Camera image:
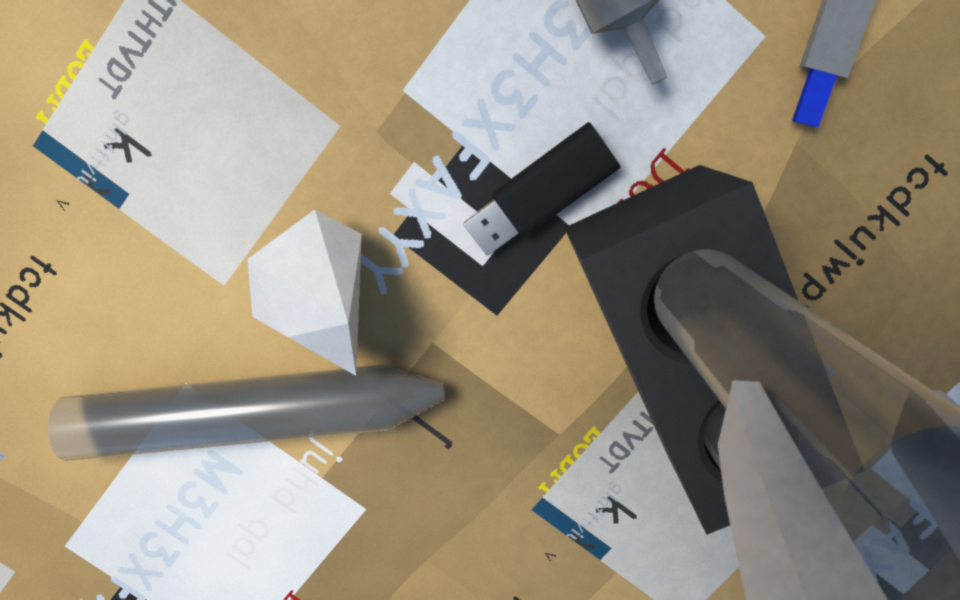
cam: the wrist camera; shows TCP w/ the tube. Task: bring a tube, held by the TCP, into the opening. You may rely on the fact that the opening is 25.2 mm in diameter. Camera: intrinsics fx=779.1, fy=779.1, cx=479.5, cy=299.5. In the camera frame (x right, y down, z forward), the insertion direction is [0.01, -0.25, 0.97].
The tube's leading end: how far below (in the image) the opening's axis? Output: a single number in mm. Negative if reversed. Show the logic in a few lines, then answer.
Leading end at x=701, y=295, opening at x=699, y=308
Gap along the axis ≈ 4.9 mm
Pushed straight in, it lands at x=696, y=290
Its miss has a component of 18.0 px up in the image
Scale that way ≈ 3.93 px/mm
Offset = 18.0 / 3.93 = 4.6 mm
So: -4.6
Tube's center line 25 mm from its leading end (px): x=732, y=325
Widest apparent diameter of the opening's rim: 104 px
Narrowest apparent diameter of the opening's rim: 95 px
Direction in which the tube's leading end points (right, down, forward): [0.01, -0.25, 0.97]
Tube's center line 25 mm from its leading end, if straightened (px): x=732, y=325
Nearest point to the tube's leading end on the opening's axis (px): x=704, y=314
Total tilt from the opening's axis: 0 degrees
